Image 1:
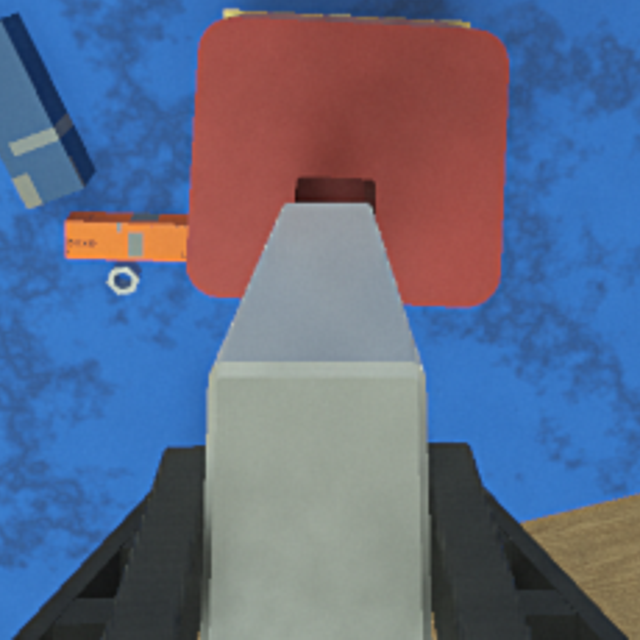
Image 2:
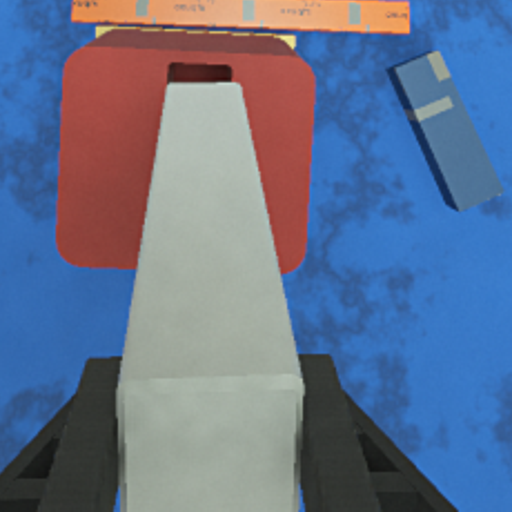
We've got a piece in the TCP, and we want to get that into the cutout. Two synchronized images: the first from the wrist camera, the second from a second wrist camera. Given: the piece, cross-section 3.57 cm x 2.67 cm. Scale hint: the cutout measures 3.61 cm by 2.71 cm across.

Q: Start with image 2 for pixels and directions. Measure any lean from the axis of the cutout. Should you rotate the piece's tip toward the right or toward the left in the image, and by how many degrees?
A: Toward the right, 2°
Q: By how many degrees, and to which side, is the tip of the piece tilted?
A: 2° to the left
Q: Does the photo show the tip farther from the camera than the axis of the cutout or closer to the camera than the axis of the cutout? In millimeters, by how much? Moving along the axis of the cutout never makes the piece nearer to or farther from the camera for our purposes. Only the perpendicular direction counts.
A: 0.1 mm farther
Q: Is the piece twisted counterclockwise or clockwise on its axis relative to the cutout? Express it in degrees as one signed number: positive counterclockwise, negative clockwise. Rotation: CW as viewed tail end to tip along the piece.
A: 3
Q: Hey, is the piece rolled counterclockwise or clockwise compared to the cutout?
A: counterclockwise
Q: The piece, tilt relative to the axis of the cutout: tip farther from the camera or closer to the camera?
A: closer
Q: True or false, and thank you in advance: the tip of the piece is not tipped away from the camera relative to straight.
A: True
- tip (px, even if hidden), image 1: (326, 266)
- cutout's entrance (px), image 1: (333, 232)
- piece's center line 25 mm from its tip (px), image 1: (325, 292)
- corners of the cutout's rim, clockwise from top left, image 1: (296, 175), (376, 179), (371, 288), (290, 285)
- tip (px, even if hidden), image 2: (203, 128)
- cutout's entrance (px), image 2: (198, 106)
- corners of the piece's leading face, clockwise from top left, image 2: (169, 85), (237, 84), (236, 170), (170, 171)
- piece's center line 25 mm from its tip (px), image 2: (204, 163)
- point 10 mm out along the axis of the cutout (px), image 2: (197, 113)
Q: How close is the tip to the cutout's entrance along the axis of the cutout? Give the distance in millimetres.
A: Can't tell exactly from this far: probably 20 to 43 mm. A closer look would settle it.
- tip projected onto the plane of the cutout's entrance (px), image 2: (204, 107)
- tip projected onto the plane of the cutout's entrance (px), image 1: (325, 231)
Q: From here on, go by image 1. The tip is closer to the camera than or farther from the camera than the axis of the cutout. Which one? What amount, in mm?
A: 0.4 mm closer
